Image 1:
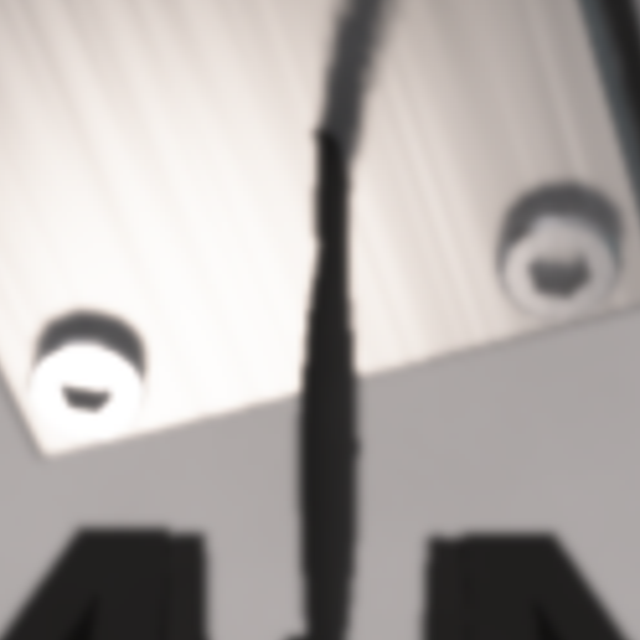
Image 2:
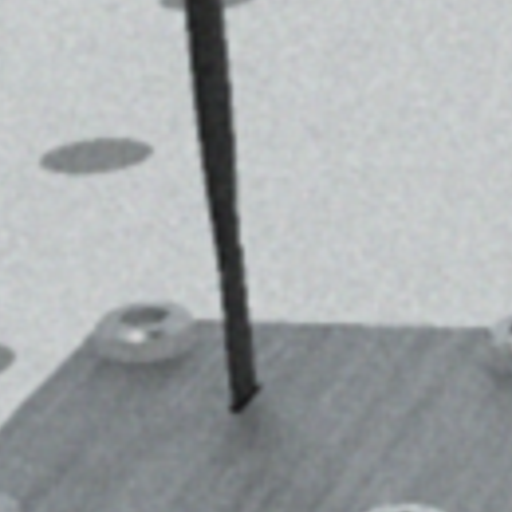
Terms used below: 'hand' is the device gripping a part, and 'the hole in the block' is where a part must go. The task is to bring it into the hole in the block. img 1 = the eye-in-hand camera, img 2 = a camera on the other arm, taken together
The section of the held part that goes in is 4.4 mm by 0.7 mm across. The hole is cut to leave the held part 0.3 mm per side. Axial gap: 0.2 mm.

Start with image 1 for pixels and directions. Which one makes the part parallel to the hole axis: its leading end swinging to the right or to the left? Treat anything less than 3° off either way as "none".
none
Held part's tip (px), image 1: (336, 166)
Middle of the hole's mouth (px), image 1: (334, 165)
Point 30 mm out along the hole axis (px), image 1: (324, 539)
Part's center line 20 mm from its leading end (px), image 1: (330, 395)
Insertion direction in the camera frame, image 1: [0.03, -0.57, 0.82]
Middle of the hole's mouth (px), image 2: (243, 398)
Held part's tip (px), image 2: (242, 396)
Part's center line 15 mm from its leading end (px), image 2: (220, 175)
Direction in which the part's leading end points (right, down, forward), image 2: [0.04, 0.95, 0.30]
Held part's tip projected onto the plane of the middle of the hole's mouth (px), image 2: (242, 398)
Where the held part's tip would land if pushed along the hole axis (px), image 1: (336, 165)
